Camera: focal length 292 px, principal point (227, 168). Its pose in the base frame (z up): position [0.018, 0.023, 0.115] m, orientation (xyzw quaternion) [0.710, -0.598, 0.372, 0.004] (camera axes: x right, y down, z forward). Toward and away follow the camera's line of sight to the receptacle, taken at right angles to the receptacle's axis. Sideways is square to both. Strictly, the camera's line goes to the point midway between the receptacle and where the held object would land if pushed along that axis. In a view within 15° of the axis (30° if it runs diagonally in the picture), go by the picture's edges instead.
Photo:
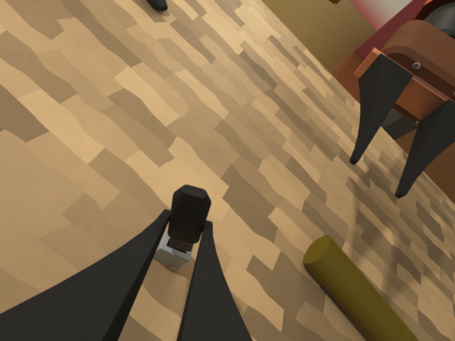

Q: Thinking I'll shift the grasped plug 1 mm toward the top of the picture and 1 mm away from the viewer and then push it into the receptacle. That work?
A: Not yet. Swing the grasped plug's rear end 17° toward the bottom of the picture and 12° away from the viewer, pivoting on its leading end. Then make that move, and guide it straight in.

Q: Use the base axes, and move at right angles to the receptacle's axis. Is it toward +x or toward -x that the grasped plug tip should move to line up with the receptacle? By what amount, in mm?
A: 2 mm +x

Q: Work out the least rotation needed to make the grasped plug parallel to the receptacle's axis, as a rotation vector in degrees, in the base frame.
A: [20, -5, -2]

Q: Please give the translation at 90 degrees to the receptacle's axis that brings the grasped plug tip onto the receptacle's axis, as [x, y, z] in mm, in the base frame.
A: [1.6, -0.4, -0.1]

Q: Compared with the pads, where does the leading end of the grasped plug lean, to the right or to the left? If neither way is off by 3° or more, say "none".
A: none

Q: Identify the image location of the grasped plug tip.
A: (181, 245)

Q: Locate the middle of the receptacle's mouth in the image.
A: (177, 246)

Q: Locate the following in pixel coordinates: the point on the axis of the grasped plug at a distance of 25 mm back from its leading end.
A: (186, 222)

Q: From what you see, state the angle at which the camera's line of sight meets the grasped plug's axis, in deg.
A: 26

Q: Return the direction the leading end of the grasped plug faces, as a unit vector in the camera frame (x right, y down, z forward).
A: [-0.22, 0.64, 0.74]

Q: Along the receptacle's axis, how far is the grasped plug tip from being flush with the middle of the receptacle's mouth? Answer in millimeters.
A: 5 mm

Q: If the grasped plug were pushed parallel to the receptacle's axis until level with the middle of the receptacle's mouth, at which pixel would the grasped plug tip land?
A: (176, 248)

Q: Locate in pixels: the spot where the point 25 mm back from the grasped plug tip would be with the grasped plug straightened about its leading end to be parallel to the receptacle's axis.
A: (204, 229)

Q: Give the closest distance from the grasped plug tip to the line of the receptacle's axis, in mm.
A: 2
